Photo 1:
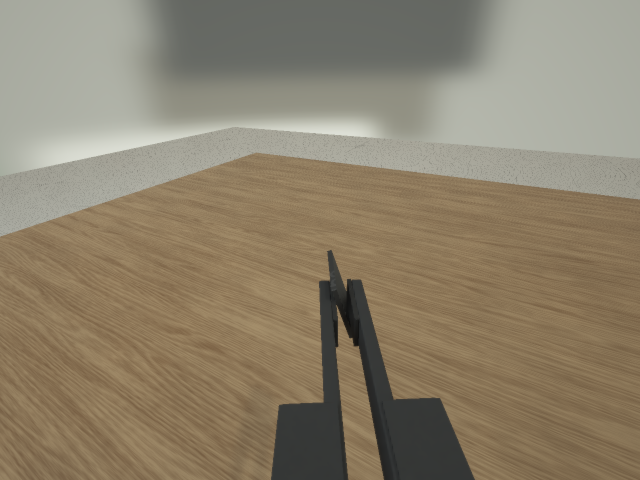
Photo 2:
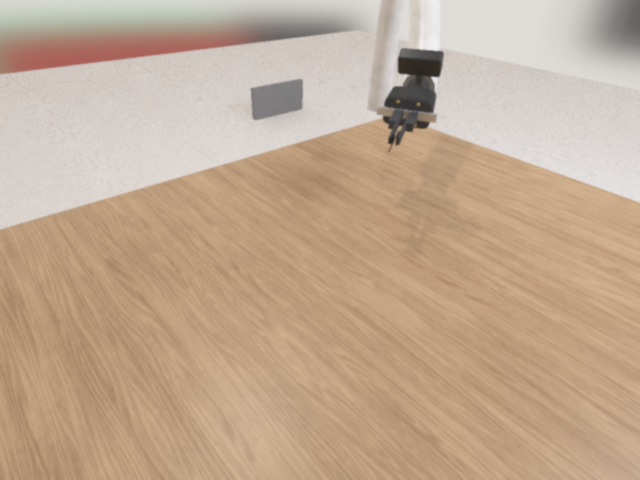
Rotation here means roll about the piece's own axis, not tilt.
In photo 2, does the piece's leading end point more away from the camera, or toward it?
Toward
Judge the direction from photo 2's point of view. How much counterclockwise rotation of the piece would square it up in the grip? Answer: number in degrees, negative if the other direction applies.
16.8
